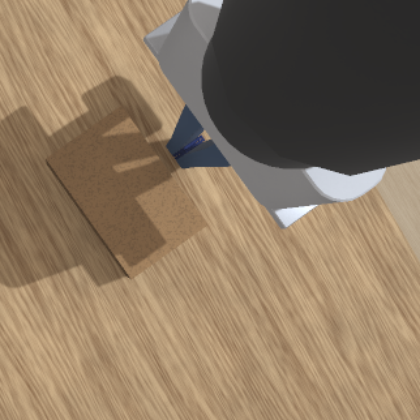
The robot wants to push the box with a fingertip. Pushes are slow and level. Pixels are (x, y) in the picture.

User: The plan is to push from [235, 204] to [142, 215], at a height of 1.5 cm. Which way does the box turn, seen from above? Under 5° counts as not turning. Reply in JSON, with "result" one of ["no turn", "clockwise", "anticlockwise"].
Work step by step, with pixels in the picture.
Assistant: In the picture, it goes mostly left.
The center of mass is at [123, 193].
The push's line passes below the center of mass.
Pushing left, below the center of mass, turns it clockwise.
Answer: {"result": "clockwise"}
